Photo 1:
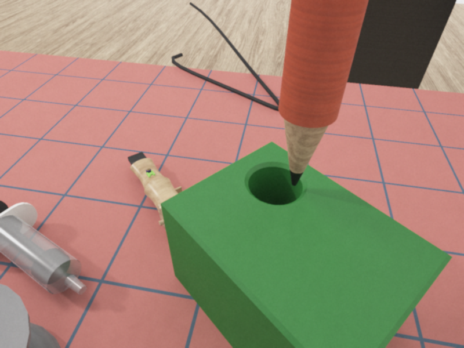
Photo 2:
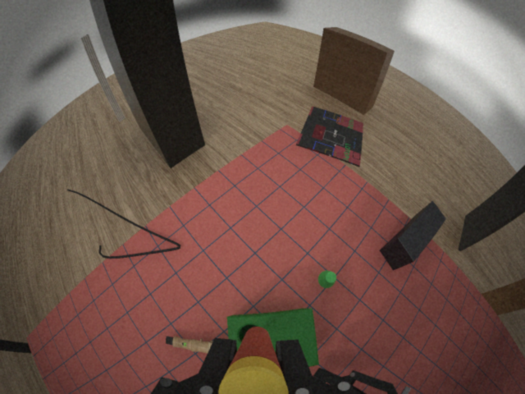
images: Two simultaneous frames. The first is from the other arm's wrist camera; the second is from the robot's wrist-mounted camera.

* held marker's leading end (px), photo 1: [294, 184]
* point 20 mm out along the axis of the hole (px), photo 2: [249, 338]
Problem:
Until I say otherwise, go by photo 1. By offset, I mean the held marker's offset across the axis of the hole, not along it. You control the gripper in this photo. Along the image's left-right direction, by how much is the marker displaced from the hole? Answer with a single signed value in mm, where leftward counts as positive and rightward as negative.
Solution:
-7 mm
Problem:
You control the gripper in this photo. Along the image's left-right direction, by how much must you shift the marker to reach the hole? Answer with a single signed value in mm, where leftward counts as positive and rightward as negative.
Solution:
+7 mm
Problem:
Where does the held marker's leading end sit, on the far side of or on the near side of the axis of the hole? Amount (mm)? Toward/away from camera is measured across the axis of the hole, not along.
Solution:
2 mm to the near side
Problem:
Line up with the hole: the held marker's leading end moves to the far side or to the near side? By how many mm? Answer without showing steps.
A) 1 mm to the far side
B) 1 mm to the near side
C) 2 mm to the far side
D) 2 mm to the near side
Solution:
C
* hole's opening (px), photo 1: [275, 181]
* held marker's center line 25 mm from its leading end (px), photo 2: [257, 336]
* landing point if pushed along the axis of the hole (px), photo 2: [257, 332]
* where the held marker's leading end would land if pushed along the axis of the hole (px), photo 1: [293, 187]
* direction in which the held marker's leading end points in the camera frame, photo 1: [-0.01, 0.74, 0.67]
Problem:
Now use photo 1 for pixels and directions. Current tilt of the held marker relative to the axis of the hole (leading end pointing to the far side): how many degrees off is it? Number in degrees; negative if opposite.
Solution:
0.5
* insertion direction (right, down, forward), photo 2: [-0.01, 0.52, 0.85]
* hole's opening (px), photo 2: [250, 335]
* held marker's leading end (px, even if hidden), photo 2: [257, 332]
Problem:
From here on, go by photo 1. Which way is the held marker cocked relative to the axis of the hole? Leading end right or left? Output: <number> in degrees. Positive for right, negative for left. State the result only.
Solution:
0.3
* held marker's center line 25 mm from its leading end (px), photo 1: [303, 132]
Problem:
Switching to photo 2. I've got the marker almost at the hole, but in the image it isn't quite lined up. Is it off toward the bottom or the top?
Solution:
top
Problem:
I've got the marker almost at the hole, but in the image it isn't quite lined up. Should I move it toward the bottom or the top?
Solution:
bottom
